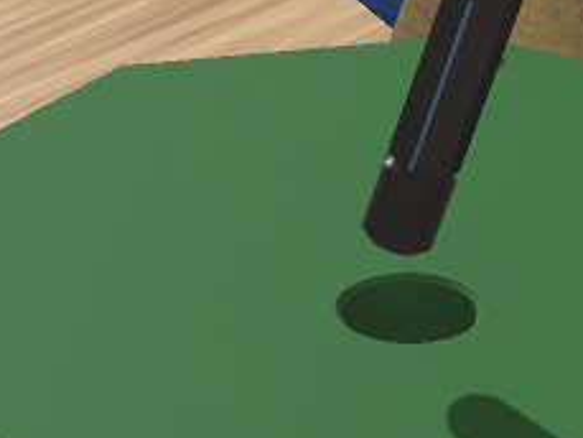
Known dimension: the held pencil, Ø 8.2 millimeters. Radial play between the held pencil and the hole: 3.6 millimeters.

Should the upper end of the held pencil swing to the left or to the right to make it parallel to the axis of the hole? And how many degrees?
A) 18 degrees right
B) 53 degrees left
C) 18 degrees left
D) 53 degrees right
C

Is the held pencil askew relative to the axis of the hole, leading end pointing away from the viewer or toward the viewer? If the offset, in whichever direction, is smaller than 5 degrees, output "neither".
neither

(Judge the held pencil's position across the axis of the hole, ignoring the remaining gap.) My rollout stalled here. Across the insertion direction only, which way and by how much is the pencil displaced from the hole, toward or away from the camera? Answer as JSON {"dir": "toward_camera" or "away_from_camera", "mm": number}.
{"dir": "toward_camera", "mm": 6.0}

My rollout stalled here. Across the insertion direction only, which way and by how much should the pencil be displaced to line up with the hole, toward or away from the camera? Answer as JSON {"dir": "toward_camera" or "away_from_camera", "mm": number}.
{"dir": "away_from_camera", "mm": 6.0}

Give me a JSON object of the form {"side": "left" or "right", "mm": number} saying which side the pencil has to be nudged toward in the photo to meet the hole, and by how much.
{"side": "right", "mm": 1.6}

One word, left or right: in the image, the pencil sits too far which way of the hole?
left
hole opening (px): (409, 307)
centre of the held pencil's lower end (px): (394, 242)
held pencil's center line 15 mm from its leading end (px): (438, 119)
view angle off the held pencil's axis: 67 degrees
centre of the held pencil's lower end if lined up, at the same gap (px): (409, 217)
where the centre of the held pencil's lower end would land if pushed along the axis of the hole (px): (394, 333)
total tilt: 19 degrees
